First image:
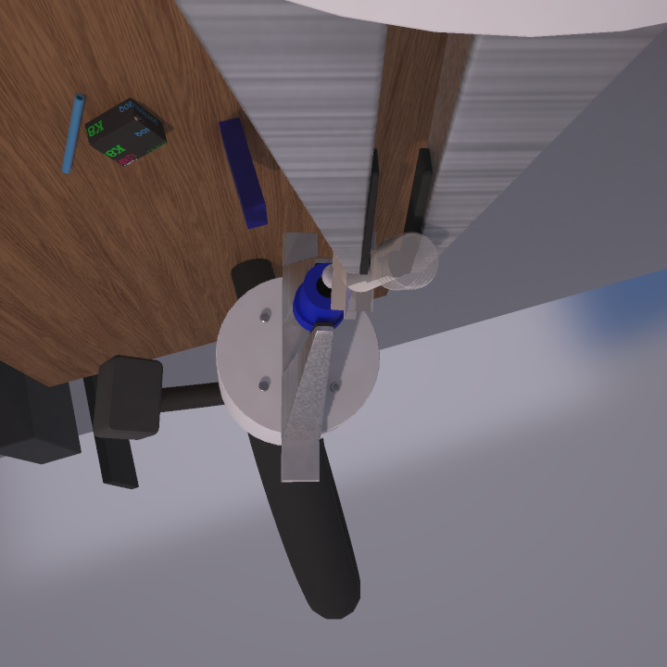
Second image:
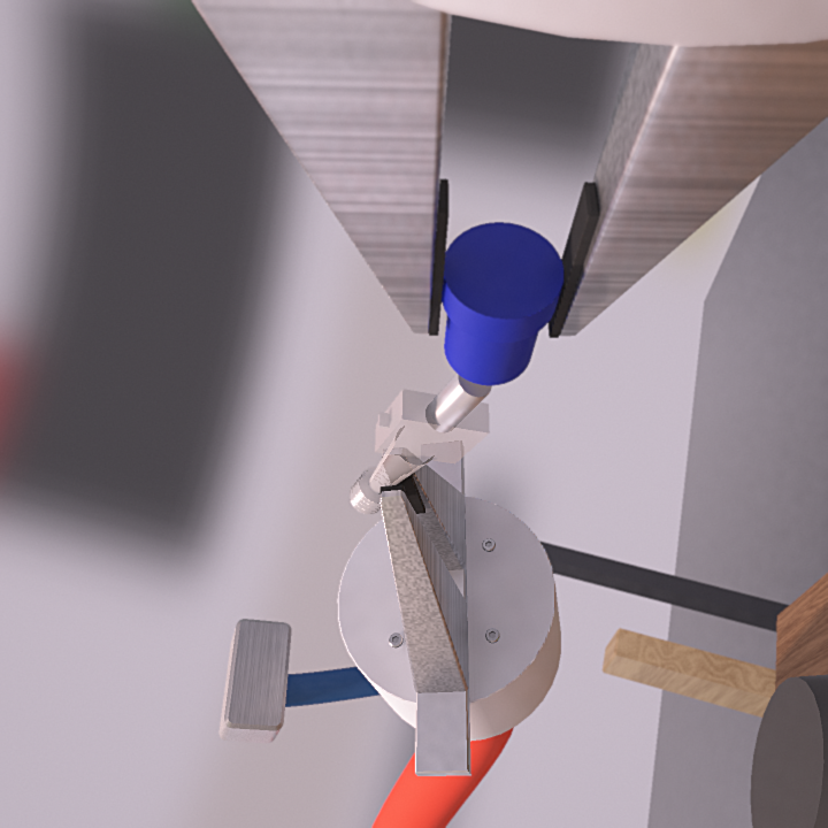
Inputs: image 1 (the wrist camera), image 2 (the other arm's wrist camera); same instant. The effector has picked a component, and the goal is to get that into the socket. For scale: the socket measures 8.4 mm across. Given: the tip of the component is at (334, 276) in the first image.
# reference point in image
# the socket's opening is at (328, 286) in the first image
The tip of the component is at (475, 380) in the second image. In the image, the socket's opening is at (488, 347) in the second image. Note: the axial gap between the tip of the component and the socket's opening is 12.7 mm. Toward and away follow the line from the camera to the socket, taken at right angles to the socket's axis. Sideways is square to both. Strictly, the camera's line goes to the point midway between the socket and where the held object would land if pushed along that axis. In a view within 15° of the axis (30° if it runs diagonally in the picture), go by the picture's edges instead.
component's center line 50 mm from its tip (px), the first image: (374, 268)
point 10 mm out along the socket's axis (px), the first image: (332, 275)
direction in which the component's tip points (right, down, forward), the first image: [-0.20, -0.05, 0.98]
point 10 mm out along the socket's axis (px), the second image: (482, 373)
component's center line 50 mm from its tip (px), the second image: (398, 462)
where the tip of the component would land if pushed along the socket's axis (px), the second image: (481, 347)
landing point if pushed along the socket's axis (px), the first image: (328, 289)
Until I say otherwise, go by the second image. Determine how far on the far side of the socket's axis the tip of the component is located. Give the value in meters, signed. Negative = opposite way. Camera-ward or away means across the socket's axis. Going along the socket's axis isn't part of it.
0.000
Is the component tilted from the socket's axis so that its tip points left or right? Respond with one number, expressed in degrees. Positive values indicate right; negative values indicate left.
+19
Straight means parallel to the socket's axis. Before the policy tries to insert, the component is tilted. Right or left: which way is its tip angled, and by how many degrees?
Right, 19 degrees
